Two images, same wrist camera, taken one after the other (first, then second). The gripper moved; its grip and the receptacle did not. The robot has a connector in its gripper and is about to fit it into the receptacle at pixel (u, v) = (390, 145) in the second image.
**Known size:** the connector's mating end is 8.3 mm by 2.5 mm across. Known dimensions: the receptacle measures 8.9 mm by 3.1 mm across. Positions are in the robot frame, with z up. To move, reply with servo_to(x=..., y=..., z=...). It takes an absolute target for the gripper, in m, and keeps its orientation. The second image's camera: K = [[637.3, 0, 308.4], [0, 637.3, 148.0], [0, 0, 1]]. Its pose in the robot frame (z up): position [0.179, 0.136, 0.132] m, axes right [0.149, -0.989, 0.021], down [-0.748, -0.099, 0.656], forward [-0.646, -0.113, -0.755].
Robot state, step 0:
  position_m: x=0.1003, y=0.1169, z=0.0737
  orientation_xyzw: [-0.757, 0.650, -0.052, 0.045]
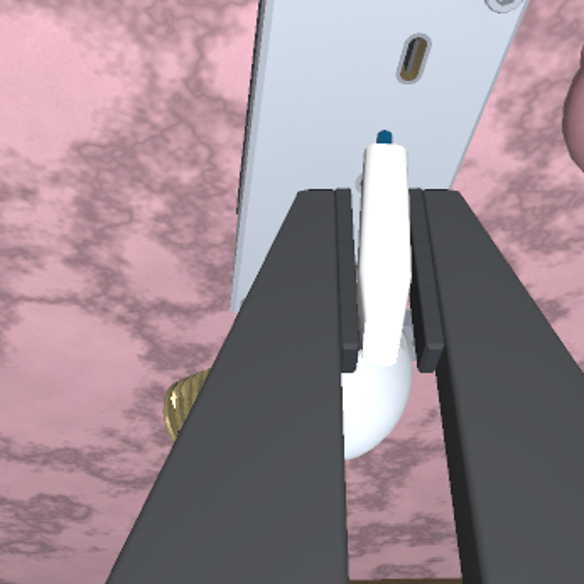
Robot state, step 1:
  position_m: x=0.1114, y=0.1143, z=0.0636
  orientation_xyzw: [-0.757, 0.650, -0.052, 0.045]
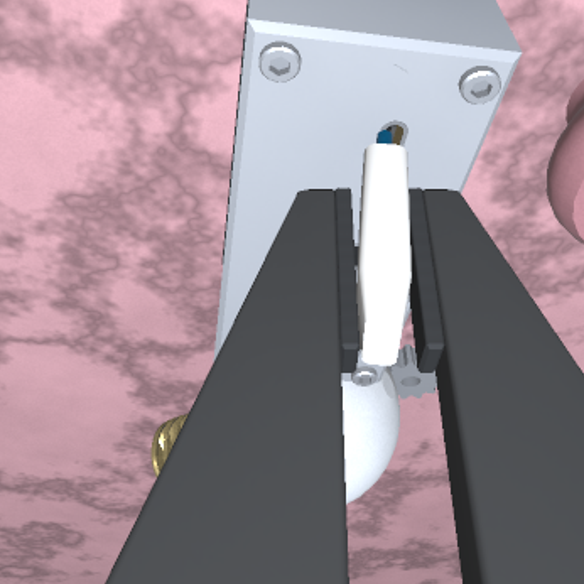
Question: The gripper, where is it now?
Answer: x=0.1114, y=0.1143, z=0.0636

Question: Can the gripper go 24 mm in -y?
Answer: servo_to(x=0.1114, y=0.0903, z=0.0636)

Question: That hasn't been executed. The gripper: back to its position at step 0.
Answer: servo_to(x=0.1003, y=0.1169, z=0.0737)

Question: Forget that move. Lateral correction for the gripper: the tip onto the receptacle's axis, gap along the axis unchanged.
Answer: servo_to(x=0.1099, y=0.1124, z=0.0636)
